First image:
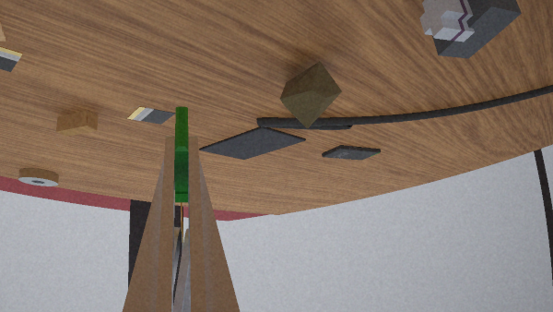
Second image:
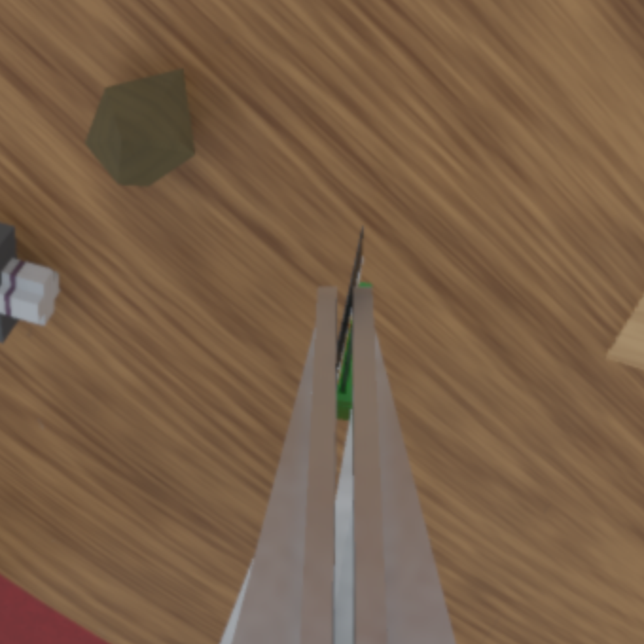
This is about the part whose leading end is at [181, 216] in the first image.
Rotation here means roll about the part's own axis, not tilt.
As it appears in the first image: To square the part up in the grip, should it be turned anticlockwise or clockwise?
Clockwise
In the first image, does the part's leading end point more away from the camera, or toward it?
Toward
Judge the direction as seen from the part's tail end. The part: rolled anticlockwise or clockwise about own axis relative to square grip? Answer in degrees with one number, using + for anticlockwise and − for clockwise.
-11
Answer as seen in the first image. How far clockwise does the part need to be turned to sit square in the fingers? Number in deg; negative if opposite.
+11
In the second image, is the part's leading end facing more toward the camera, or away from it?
Away
